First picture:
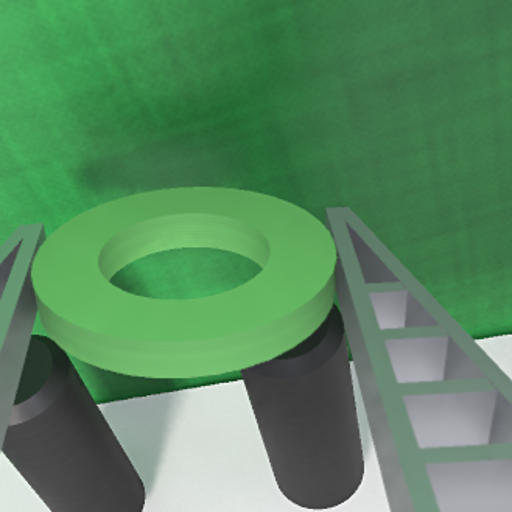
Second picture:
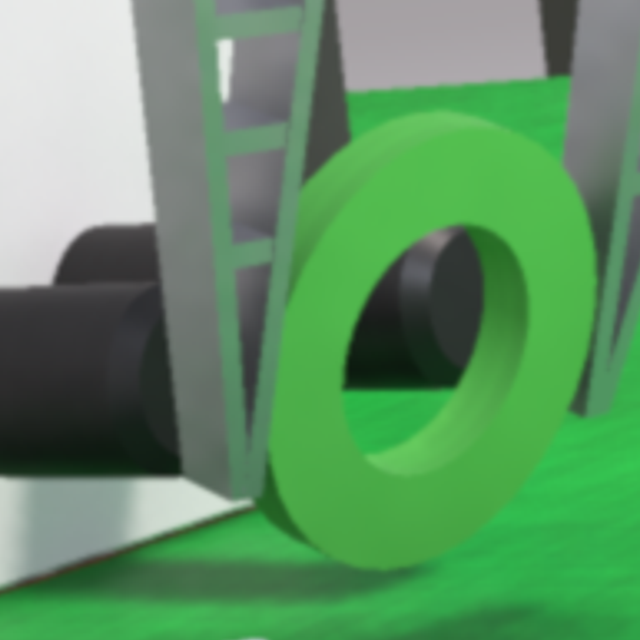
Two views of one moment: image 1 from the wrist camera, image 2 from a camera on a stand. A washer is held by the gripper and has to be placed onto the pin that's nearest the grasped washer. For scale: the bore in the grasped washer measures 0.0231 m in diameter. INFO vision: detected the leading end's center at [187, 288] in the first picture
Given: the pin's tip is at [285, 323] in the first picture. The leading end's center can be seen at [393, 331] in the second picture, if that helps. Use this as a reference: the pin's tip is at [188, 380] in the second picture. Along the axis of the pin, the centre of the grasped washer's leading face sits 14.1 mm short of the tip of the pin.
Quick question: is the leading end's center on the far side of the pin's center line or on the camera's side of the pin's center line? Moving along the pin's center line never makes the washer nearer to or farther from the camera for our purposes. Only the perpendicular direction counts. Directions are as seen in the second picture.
Far side

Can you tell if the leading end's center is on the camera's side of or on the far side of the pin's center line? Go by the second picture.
Far side

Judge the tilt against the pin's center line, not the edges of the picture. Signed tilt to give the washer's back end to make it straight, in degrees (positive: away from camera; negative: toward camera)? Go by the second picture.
+7°

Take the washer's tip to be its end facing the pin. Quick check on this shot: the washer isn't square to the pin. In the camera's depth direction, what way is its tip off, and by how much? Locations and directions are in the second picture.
Away from the camera, 7°

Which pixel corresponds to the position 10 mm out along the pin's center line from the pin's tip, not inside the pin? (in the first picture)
[275, 280]

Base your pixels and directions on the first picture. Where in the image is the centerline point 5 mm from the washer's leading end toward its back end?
[184, 257]

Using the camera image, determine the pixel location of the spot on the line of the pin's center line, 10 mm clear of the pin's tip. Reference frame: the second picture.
[277, 379]

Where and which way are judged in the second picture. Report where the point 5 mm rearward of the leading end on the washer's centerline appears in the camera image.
[432, 348]

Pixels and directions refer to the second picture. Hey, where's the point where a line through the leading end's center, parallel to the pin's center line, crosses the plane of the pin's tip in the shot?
[268, 333]

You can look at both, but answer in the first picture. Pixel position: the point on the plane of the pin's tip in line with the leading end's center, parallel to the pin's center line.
[209, 347]

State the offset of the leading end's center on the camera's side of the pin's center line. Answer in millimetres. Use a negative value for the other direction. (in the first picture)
0.4

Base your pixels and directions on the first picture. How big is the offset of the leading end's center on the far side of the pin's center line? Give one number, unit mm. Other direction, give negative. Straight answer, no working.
-0.4
